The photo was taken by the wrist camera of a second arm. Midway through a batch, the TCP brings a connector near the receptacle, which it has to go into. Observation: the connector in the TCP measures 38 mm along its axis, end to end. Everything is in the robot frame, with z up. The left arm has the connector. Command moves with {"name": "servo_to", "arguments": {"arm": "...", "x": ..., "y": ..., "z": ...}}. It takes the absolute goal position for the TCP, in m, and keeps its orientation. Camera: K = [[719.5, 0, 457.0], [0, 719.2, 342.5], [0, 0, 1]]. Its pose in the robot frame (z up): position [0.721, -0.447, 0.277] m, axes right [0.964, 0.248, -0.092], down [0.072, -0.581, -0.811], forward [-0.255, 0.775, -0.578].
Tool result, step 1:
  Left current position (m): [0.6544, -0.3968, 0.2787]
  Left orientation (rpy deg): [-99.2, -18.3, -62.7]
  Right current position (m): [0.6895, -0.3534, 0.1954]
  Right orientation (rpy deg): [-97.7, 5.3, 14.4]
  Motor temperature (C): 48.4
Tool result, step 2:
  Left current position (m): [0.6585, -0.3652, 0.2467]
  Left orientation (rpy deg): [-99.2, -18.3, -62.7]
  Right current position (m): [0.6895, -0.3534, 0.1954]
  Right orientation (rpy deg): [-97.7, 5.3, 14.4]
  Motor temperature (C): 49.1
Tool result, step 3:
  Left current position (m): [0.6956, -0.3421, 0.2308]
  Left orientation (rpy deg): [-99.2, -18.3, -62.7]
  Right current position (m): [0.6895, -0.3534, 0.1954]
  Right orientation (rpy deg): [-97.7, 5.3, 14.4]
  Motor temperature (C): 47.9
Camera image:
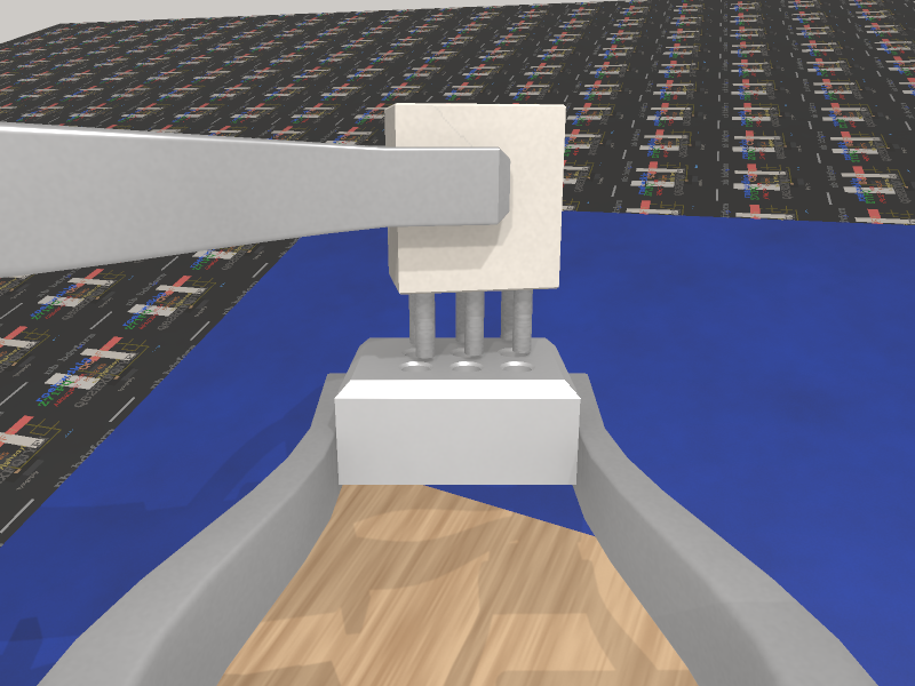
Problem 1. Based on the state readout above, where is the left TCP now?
[0.6956, -0.3421, 0.2308]
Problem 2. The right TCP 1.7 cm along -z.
{"name": "servo_to", "arguments": {"arm": "right", "x": 0.6895, "y": -0.3534, "z": 0.1784}}
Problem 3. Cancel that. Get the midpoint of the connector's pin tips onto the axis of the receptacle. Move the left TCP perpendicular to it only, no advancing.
{"name": "servo_to", "arguments": {"arm": "left", "x": 0.6963, "y": -0.3464, "z": 0.2324}}
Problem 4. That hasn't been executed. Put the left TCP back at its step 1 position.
{"name": "servo_to", "arguments": {"arm": "left", "x": 0.6544, "y": -0.3968, "z": 0.2787}}
